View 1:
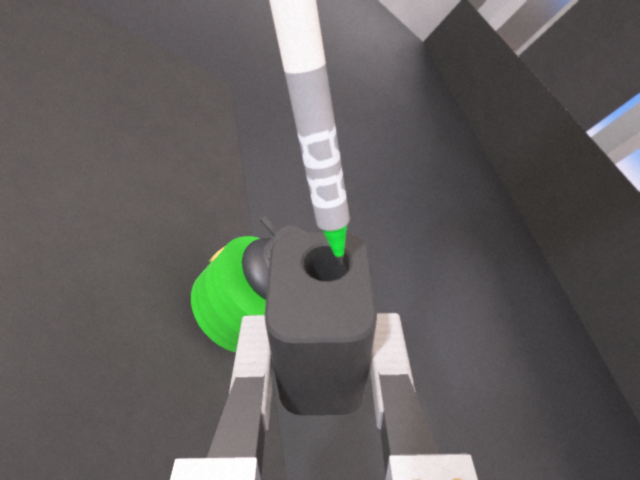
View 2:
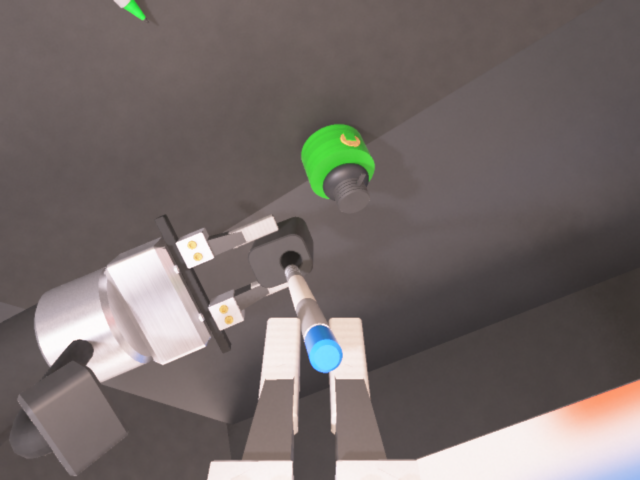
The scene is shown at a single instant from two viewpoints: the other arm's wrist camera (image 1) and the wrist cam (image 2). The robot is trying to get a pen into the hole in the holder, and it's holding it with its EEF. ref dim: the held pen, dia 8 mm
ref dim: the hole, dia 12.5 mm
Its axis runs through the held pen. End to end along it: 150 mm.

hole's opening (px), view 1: (326, 261)
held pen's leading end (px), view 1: (341, 263)
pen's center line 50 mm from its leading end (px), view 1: (304, 65)
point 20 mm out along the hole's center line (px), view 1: (326, 205)
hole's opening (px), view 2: (291, 261)
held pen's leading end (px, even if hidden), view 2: (290, 268)
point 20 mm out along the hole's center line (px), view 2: (289, 273)
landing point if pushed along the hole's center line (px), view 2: (290, 267)
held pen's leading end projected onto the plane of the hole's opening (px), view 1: (340, 266)
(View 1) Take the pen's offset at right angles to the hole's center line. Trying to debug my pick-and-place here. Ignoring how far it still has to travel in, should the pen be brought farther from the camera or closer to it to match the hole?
Farther
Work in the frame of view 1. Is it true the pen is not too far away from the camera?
Yes
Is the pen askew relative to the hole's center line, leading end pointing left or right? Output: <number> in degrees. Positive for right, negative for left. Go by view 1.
9
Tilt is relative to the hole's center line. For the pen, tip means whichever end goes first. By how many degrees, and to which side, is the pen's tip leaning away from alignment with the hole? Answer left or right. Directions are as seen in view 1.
9 degrees, right
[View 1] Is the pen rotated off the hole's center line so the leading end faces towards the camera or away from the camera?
towards
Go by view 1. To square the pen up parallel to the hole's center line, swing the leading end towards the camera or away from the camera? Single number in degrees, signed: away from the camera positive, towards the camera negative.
10
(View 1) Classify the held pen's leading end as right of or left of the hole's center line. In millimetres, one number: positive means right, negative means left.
3.8
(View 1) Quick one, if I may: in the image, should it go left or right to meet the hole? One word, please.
left
